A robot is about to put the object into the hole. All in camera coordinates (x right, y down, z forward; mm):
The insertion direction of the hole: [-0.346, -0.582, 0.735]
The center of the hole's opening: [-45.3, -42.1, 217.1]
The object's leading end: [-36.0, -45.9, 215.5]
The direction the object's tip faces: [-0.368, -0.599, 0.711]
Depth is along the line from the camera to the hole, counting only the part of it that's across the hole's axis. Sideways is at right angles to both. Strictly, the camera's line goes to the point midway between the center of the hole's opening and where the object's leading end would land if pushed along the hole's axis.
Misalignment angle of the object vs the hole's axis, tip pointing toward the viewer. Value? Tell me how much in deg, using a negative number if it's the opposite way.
+1.9
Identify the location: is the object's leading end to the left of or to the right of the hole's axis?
Right
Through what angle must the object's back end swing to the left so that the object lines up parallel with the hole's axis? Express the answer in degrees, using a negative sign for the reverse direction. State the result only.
+0.8
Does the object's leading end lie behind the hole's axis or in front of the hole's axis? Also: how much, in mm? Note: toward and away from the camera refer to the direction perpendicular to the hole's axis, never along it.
In front, 1.2 mm
